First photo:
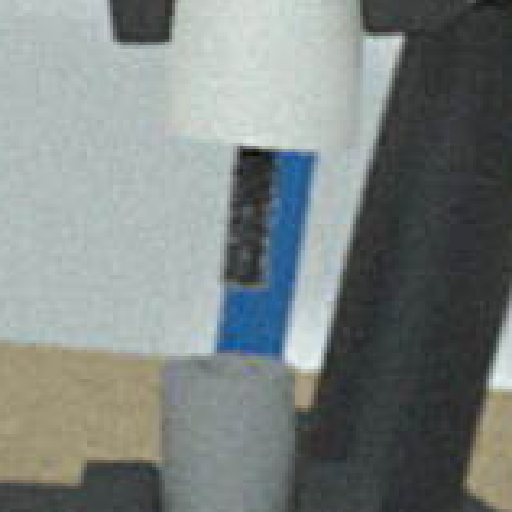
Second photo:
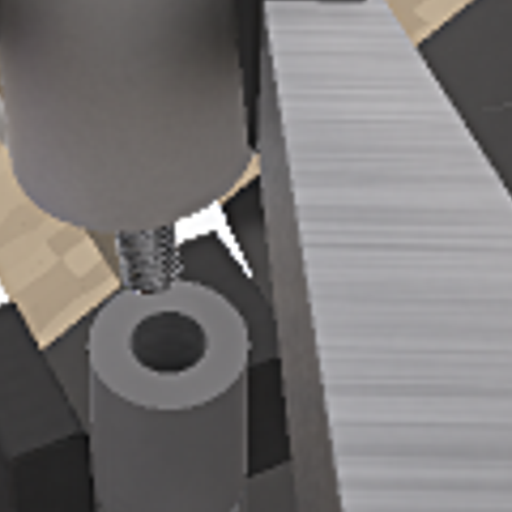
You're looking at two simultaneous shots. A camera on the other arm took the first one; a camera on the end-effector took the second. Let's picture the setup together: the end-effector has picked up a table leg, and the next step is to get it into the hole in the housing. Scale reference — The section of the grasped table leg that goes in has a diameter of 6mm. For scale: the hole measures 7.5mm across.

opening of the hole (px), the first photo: (228, 366)
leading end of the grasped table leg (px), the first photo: (242, 285)
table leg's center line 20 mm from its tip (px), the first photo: (260, 112)
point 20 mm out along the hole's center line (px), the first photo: (230, 195)
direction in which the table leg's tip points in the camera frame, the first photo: [-0.10, 0.99, 0.11]
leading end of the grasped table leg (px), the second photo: (151, 271)
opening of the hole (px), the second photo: (168, 342)
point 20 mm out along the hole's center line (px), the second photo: (167, 188)
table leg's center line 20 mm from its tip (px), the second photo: (129, 112)
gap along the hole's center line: 9.7 mm
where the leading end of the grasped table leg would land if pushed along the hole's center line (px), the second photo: (152, 343)
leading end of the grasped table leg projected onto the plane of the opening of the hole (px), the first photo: (241, 367)

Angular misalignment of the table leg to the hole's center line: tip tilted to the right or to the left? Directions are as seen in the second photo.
right

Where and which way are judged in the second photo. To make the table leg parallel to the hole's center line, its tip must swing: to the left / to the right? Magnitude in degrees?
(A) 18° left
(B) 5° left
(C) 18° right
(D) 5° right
B

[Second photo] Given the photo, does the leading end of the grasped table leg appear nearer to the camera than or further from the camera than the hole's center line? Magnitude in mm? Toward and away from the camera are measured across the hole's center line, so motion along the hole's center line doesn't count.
nearer, 0.2 mm

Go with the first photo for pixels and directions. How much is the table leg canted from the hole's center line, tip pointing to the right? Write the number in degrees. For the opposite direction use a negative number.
-5

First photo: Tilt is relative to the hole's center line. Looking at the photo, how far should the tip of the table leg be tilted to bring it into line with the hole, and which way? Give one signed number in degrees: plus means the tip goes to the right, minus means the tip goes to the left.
5°

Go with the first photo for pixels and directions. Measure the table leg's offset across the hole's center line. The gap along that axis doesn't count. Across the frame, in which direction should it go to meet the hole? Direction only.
left

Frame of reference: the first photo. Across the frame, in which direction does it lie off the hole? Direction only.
right
